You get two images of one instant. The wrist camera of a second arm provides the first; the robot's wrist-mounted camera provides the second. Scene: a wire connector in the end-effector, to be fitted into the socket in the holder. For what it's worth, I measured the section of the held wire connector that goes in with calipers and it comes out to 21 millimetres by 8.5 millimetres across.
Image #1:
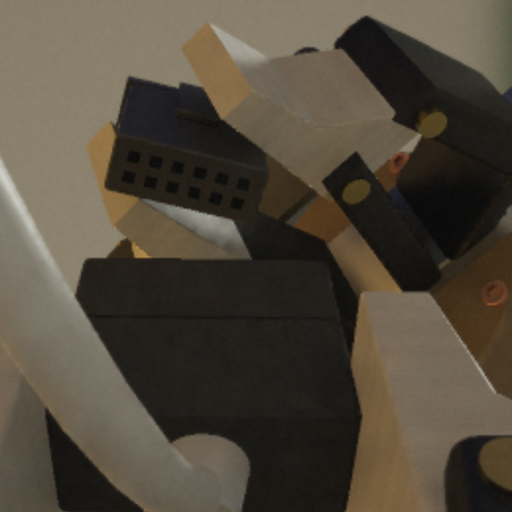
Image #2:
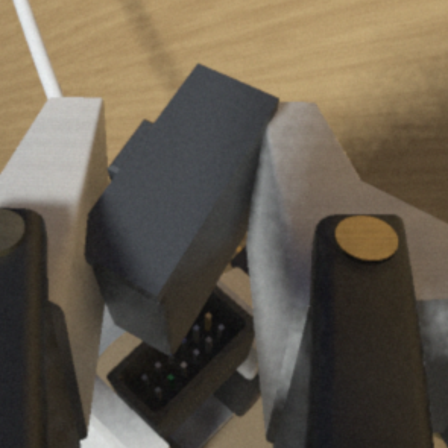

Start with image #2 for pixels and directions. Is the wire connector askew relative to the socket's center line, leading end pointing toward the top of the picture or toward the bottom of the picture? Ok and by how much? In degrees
0°
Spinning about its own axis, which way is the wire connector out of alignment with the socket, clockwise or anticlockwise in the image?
It's out anticlockwise.
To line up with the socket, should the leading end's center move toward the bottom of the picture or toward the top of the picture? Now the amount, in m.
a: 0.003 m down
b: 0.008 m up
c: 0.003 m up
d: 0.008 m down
a
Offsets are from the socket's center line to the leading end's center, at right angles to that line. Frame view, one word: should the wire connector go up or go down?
down
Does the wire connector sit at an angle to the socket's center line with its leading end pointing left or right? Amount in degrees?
0°
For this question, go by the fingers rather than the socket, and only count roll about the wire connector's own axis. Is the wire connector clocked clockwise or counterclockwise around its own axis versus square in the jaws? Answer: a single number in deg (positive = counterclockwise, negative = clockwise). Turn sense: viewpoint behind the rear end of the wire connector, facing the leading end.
-29
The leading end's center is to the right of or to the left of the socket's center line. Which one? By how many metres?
Right, 0.001 m
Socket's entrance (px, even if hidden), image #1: [204, 307]
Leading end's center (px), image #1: [186, 180]
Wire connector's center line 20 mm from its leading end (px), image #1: [189, 128]
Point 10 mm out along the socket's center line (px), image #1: [205, 260]
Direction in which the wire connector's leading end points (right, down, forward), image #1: [0.00, 0.57, -0.82]
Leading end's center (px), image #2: [185, 269]
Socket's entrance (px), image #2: [183, 350]
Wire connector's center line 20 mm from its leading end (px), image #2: [180, 191]
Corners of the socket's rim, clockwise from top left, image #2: [116, 376], [209, 288], [248, 323], [155, 415]
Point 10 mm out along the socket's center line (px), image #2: [181, 334]
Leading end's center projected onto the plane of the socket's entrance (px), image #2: [188, 333]
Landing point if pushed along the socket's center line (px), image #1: [178, 295]
